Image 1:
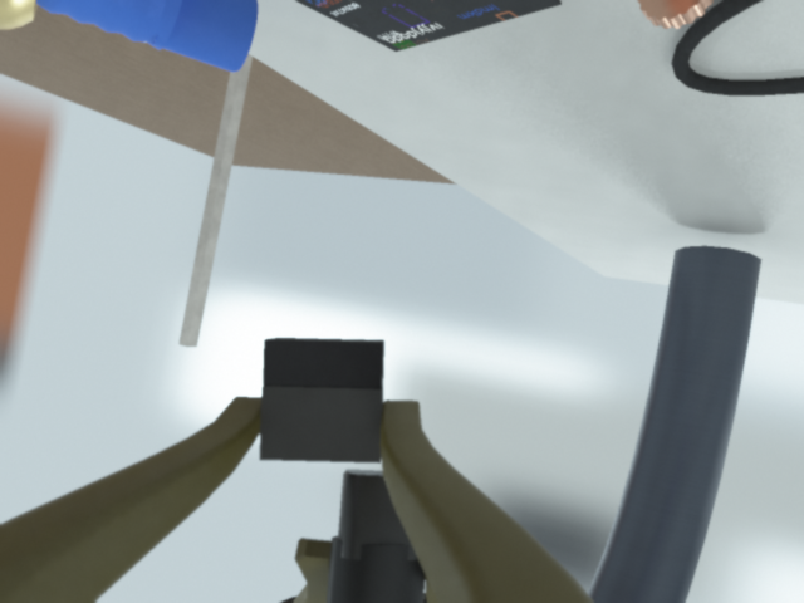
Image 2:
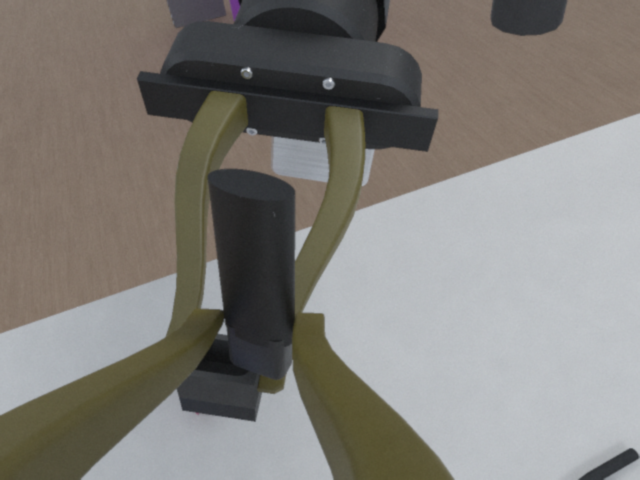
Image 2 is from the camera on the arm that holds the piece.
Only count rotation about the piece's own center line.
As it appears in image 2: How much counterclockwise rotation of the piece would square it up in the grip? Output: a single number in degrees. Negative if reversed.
21

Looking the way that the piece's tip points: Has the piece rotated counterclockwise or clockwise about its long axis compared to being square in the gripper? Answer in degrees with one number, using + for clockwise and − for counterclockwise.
21

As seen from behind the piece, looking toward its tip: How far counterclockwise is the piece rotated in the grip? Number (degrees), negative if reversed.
-21

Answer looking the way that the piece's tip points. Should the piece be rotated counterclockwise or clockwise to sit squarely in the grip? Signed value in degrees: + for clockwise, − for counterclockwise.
-21
